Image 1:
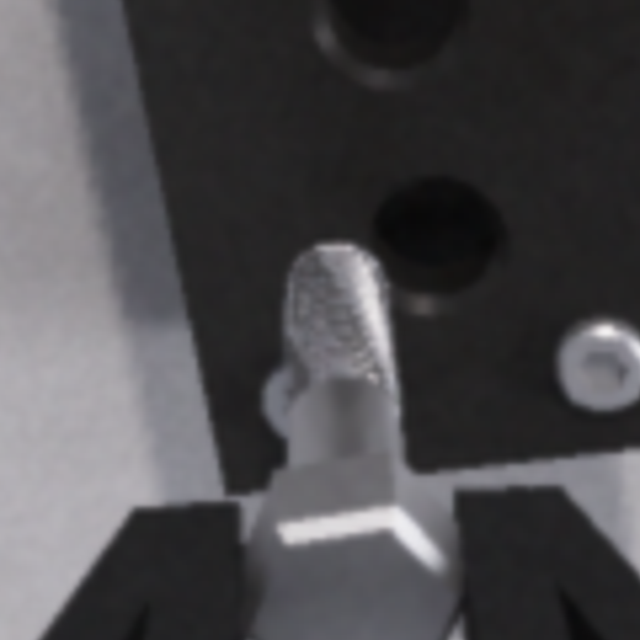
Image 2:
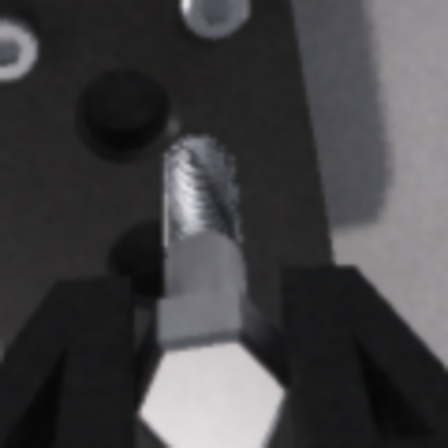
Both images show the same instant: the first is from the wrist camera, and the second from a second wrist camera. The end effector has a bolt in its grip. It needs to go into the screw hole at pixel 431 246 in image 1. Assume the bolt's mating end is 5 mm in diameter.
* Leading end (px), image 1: (336, 287)
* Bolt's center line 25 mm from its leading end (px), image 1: (352, 582)
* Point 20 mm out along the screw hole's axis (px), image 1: (422, 449)
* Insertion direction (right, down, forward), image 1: [0.09, -0.29, 0.95]
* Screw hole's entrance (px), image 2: (128, 115)
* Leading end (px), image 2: (199, 164)
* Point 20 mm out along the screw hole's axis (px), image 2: (150, 257)
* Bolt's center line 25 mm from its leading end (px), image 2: (210, 379)
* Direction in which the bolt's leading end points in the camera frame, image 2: [0.00, -0.29, 0.96]
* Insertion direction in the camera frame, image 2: [-0.08, -0.28, 0.96]
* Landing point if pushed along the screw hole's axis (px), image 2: (189, 122)
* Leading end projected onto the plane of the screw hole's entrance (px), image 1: (343, 229)
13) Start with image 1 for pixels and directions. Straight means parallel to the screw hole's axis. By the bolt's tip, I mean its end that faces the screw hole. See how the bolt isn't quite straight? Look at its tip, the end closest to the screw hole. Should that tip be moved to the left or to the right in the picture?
Right
